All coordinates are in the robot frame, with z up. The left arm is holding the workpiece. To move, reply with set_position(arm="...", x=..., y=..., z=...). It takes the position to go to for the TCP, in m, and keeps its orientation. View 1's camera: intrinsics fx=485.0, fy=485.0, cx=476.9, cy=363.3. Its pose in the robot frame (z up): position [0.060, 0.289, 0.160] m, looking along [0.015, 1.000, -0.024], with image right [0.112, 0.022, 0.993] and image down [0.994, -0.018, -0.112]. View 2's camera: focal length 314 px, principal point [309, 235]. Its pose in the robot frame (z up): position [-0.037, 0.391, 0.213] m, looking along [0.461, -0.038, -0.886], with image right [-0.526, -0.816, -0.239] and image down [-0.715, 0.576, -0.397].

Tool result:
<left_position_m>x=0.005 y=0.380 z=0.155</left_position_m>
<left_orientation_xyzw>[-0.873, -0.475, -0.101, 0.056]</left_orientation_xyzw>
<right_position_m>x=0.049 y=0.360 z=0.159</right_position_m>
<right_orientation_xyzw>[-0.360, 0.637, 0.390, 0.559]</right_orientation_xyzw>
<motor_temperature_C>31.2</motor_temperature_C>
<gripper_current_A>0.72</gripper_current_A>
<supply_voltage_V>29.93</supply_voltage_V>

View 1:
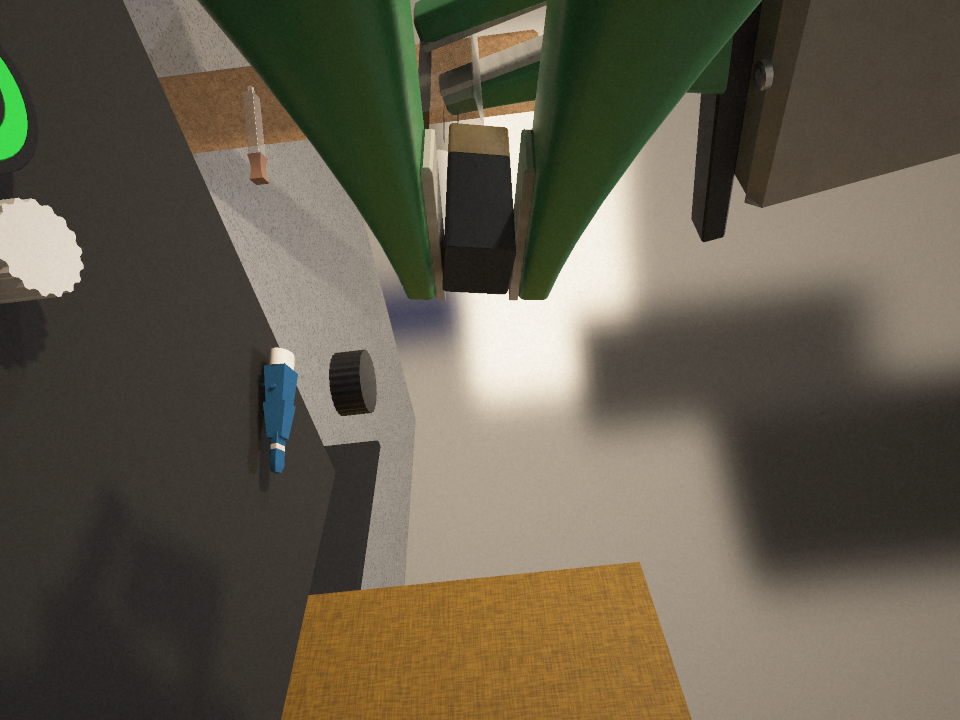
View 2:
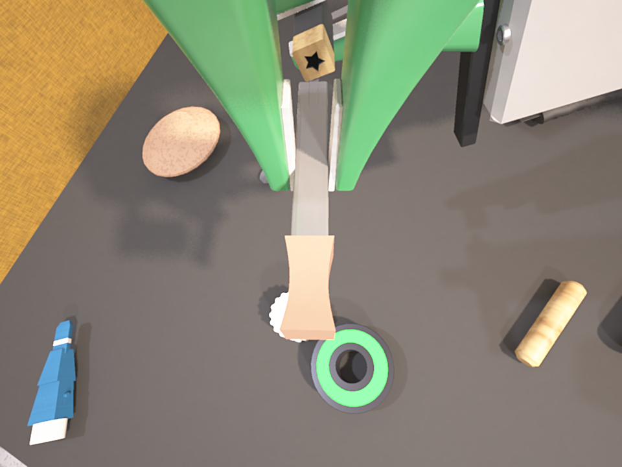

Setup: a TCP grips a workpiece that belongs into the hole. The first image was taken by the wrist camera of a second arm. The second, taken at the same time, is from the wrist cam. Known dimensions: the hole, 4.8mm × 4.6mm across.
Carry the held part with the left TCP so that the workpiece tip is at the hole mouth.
set_position(arm="left", x=0.007, y=0.378, z=0.159)
